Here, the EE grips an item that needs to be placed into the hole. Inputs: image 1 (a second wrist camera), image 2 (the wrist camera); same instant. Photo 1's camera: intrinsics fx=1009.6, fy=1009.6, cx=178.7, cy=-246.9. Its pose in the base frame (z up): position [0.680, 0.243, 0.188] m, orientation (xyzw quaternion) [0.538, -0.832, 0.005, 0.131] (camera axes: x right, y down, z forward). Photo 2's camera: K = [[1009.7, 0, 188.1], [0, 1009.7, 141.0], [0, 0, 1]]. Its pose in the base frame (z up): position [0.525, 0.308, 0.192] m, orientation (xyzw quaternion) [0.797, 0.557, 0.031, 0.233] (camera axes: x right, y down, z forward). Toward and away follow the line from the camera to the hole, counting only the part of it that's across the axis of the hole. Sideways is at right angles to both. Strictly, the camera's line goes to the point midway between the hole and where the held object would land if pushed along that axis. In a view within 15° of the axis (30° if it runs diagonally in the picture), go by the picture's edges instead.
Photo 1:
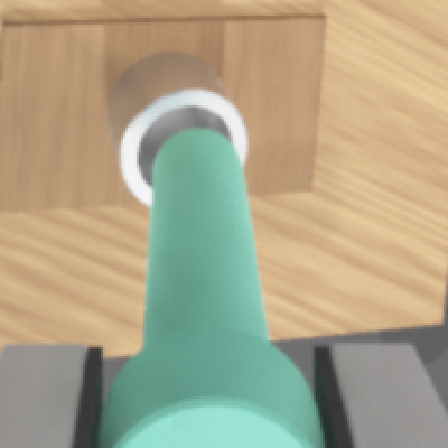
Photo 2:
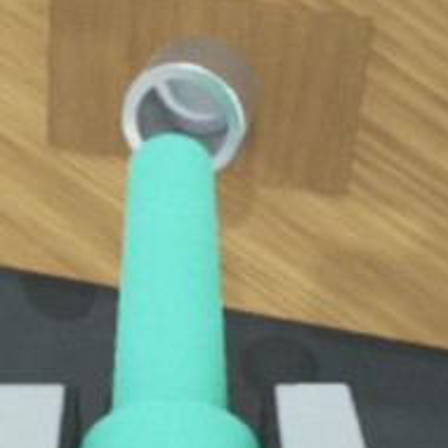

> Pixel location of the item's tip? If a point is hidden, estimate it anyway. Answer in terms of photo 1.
(197, 168)

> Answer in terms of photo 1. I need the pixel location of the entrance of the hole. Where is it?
(185, 152)

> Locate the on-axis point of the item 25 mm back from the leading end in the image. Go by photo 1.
(201, 241)

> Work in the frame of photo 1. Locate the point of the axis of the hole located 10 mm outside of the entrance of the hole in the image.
(199, 183)

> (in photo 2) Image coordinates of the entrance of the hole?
(181, 123)

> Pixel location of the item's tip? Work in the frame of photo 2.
(170, 164)

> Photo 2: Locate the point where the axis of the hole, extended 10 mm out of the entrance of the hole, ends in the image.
(169, 145)

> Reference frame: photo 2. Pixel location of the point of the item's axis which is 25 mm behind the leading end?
(170, 254)

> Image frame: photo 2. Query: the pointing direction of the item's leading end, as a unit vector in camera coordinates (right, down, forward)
[-0.01, -0.54, 0.84]

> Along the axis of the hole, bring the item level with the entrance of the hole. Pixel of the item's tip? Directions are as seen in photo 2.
(183, 139)

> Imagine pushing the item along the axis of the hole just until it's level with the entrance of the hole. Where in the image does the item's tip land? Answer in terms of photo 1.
(182, 135)

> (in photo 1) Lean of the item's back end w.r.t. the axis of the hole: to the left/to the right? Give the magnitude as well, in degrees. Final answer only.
left, 9°

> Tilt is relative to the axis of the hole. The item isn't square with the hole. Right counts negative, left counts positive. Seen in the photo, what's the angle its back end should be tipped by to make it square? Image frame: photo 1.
-9°

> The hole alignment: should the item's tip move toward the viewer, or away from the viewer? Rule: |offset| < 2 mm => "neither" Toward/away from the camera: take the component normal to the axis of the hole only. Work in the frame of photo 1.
away

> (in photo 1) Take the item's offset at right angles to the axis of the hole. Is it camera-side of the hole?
Yes.

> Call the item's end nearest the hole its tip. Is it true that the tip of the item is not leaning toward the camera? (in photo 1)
Yes

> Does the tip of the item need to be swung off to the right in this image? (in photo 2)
Yes.

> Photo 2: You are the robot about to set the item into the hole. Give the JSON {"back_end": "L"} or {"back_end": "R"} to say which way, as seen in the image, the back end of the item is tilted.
{"back_end": "R"}

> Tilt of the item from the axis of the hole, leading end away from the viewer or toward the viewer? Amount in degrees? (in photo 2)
toward, 2°

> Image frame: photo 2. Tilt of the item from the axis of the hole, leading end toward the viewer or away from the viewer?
toward
